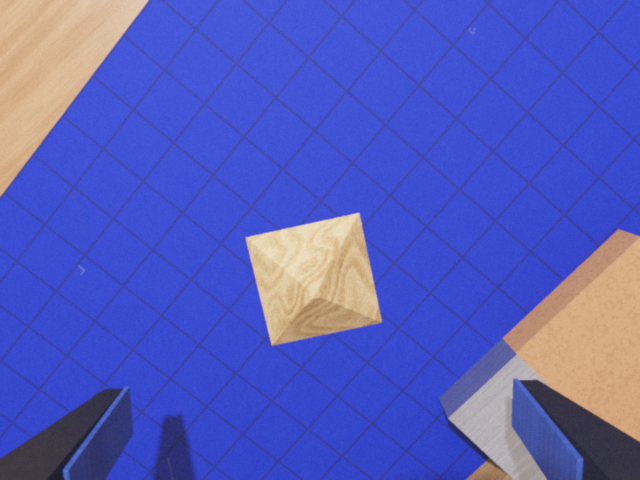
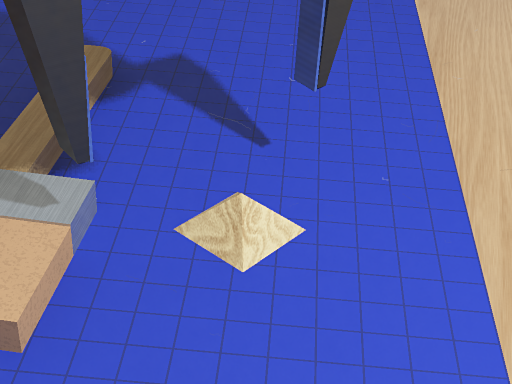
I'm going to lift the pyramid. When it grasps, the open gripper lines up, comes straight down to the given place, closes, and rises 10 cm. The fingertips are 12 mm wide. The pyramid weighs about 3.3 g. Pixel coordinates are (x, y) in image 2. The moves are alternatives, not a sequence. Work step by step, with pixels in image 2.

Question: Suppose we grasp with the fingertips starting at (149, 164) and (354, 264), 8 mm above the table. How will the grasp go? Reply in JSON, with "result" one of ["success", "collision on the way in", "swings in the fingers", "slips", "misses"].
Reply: Way in: clear.
The fingers overlap it by 7 mm from their tips.
They meet a corner or a slope.
That's too steep for friction to hold.
Answer: {"result": "slips"}

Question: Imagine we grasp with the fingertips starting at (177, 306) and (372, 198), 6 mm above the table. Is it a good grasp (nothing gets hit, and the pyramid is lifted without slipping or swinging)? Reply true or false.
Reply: Way in: clear.
Between the pads: nothing. They close 4 mm short of it.
Answer: false
